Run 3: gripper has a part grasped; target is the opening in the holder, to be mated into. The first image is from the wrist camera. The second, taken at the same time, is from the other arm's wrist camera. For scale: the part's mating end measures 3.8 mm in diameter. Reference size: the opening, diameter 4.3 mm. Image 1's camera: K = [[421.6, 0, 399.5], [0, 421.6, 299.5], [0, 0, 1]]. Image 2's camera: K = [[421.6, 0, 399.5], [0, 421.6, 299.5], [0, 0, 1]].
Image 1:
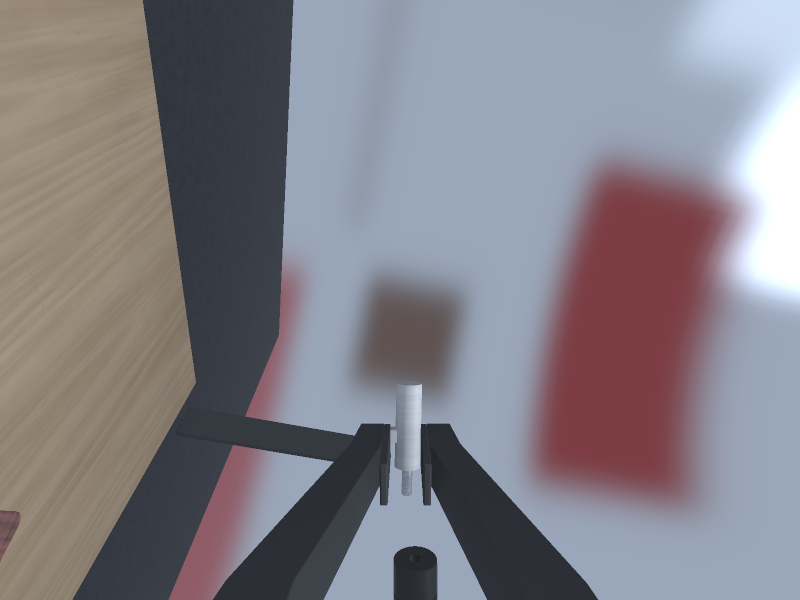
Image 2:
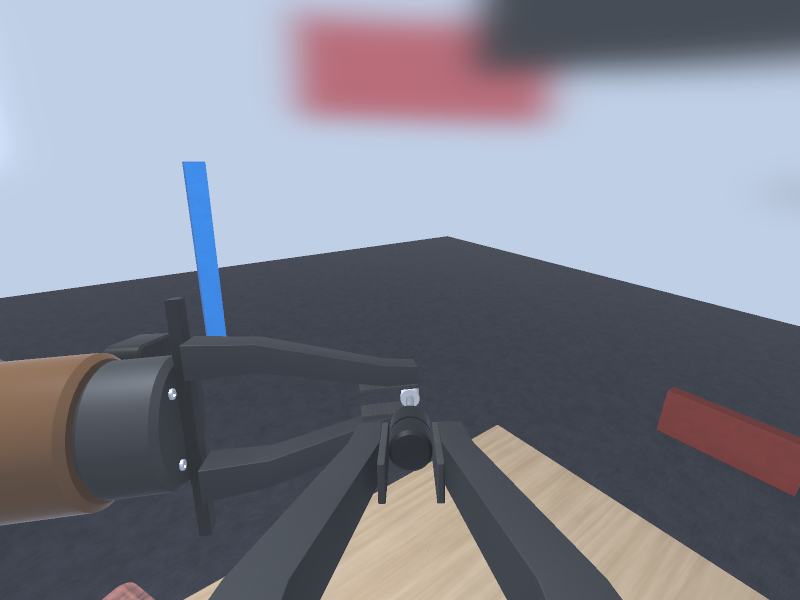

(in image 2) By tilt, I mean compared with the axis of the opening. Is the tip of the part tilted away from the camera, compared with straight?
Yes
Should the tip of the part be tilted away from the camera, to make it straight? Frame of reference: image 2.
No
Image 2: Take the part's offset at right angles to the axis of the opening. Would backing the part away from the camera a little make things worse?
Yes
